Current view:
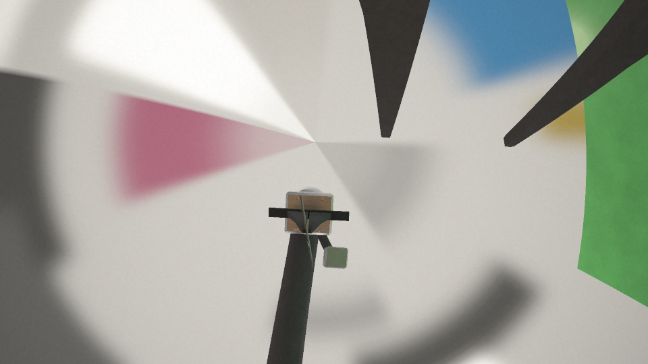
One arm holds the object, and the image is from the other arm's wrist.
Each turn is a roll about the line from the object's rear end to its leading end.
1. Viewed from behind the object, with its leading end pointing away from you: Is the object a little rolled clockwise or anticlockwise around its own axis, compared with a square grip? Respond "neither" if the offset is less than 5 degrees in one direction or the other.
Clockwise
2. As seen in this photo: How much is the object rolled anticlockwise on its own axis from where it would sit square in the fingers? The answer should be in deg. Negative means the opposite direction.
+12
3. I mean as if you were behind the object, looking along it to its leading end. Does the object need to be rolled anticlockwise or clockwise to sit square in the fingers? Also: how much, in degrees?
Anticlockwise, 12 degrees
